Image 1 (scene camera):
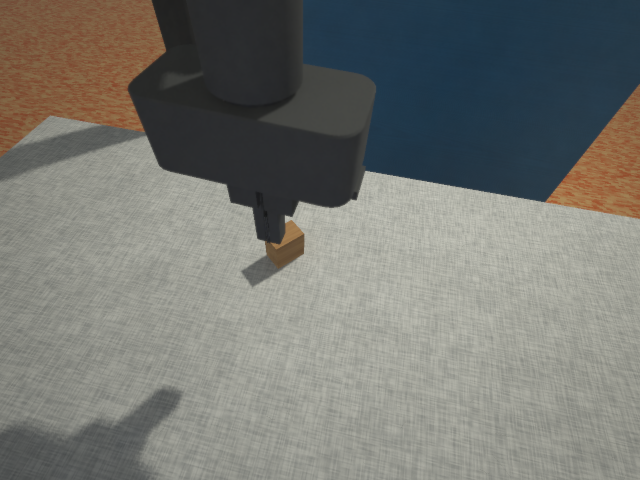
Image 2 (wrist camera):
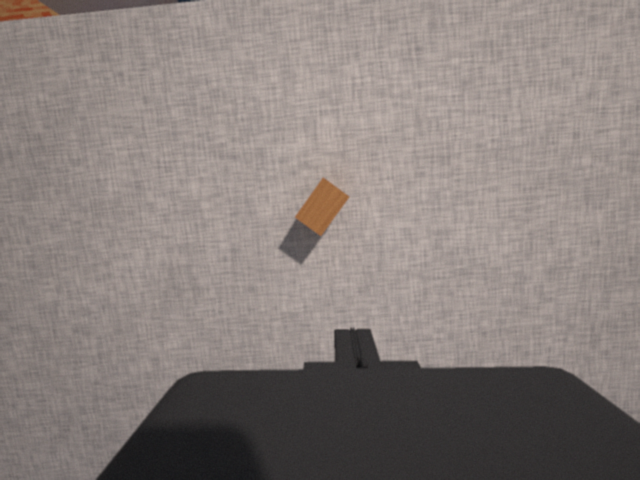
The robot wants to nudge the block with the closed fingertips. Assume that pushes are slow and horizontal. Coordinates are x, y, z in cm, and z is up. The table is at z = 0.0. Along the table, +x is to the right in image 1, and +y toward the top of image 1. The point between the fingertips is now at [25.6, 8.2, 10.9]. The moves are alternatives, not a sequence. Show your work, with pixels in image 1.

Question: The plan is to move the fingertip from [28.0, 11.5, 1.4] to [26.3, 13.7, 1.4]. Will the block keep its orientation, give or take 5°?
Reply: Center of mass: [284, 244]
Path: [305, 269] to [289, 250]
The line of the push goes through the center of mass.
That leaves almost no lever to turn it.
Answer: Yes

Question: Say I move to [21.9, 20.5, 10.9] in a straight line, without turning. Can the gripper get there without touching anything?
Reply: Path of the gripper's tip: [271, 236] to [241, 128]
Height above the table: 10.9 cm to 10.9 cm
Nothing is in the way.
Answer: Yes

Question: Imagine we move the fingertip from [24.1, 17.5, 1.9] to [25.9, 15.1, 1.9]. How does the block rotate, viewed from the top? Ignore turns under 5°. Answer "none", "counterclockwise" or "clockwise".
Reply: Center of mass: [284, 244]
Path: [270, 219] to [285, 236]
Looking along the push, its line passes 0.6 cm left of the center of mass.
Pushing on the left turns it clockwise.
Answer: clockwise

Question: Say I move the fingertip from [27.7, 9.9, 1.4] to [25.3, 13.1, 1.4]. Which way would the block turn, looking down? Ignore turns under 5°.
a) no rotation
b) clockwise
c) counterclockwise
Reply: Center of mass: [284, 244]
Path: [302, 283] to [278, 255]
Looking along the push, its line passes 1.1 cm left of the center of mass.
Pushing on the left turns it clockwise.
Answer: b

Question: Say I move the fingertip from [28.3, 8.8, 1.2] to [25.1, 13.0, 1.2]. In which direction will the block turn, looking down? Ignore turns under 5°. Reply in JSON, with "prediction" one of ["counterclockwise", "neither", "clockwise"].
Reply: Center of mass: [284, 244]
Path: [307, 295] to [276, 257]
Looking along the push, its line passes 1.4 cm left of the center of mass.
Pushing on the left turns it clockwise.
Answer: {"prediction": "clockwise"}

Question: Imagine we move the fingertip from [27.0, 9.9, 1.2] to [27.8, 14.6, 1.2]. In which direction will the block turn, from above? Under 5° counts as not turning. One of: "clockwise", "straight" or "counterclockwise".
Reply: Center of mass: [284, 244]
Path: [294, 285] to [304, 245]
Looking along the push, its line passes 1.9 cm right of the center of mass.
Pushing on the right turns it counterclockwise.
Answer: counterclockwise

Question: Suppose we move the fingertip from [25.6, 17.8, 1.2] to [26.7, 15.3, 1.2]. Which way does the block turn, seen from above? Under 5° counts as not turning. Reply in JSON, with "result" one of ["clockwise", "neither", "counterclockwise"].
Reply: Center of mass: [284, 244]
Path: [285, 221] to [293, 239]
Looking along the push, its line passes 1.2 cm left of the center of mass.
Pushing on the left turns it clockwise.
Answer: {"result": "clockwise"}
